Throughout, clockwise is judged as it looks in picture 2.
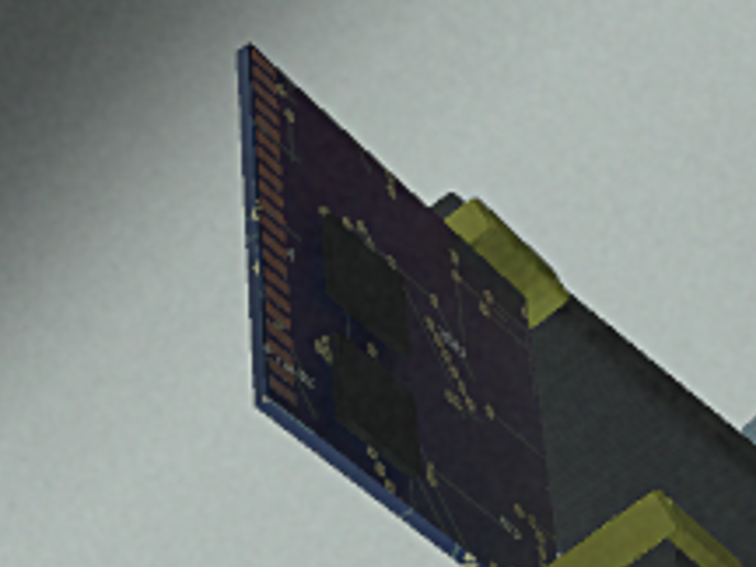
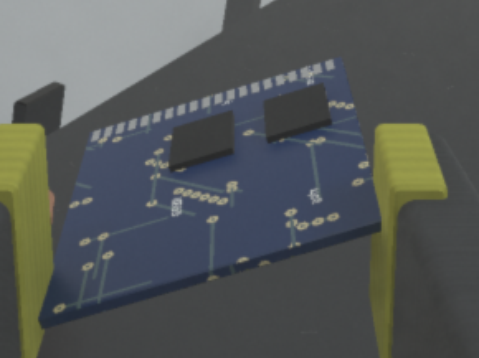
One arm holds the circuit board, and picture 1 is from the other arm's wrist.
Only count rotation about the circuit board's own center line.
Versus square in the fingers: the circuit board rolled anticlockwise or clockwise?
anticlockwise

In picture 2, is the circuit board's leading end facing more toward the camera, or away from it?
away

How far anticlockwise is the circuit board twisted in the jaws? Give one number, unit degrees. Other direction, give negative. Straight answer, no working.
17.6
